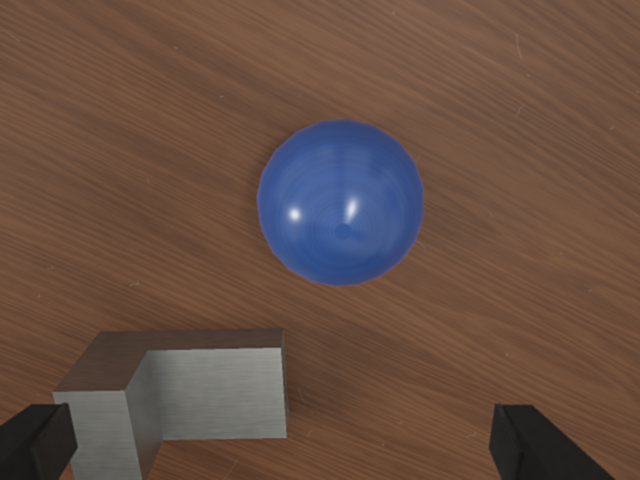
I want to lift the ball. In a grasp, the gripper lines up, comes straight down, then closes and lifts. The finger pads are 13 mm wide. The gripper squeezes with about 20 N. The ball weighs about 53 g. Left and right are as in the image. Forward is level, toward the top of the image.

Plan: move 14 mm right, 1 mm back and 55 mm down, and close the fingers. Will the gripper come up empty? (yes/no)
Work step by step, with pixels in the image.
Open fingertips: (190, 314) and (482, 314)
Their height above the table: 39 mm
Way in: clear.
Between the pads: nothing. They close 4 mm to the side of it.
Answer: yes
